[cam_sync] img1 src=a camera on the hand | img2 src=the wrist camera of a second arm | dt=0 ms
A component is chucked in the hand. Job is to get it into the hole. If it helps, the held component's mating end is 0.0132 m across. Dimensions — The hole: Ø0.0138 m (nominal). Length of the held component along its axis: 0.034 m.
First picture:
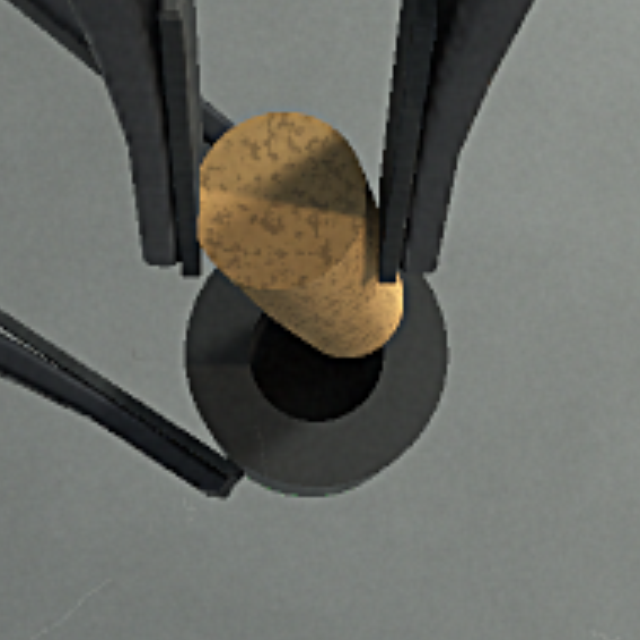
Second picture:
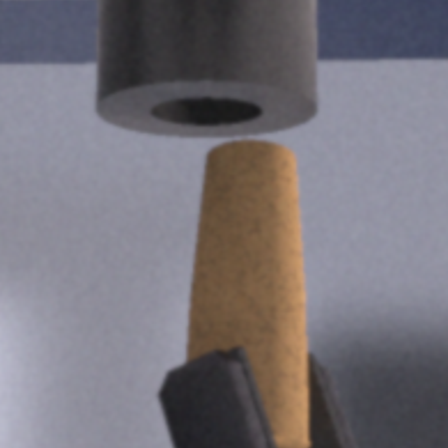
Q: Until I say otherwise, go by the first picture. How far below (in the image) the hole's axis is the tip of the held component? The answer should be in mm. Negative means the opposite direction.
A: -4.3
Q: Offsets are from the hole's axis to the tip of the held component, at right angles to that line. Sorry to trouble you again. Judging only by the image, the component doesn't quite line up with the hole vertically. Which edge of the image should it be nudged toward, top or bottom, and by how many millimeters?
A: Bottom, 4.3 mm
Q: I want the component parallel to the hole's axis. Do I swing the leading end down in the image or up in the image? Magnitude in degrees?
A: 5 degrees up
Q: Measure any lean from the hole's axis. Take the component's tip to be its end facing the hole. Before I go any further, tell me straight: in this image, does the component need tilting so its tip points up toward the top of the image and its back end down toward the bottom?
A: Yes
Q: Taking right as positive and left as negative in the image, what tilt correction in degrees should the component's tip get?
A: -12°
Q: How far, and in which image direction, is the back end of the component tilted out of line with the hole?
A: 12° to the left
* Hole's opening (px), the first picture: (316, 353)
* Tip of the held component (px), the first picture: (348, 302)
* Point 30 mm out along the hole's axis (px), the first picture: (323, 312)
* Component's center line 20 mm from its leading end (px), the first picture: (311, 249)
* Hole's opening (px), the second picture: (206, 112)
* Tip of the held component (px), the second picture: (250, 158)
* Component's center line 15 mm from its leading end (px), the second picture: (248, 277)
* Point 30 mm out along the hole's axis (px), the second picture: (206, 362)
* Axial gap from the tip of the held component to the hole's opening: 5.7 mm
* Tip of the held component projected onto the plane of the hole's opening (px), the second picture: (250, 112)
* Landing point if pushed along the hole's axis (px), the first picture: (346, 310)
